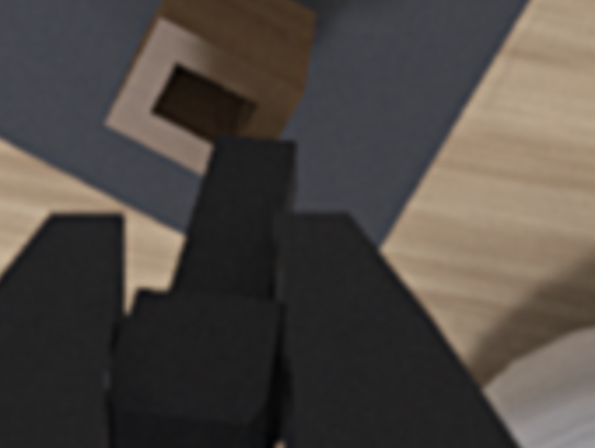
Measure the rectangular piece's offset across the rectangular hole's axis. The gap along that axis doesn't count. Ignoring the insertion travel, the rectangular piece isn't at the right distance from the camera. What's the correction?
Bring it closer to the camera.

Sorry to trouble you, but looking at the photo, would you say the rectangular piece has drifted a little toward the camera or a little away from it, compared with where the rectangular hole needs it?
away

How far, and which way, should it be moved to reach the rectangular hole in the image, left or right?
6.1 mm left

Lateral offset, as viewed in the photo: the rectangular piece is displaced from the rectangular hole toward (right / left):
Right

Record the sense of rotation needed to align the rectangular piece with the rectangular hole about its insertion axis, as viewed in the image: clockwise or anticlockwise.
clockwise
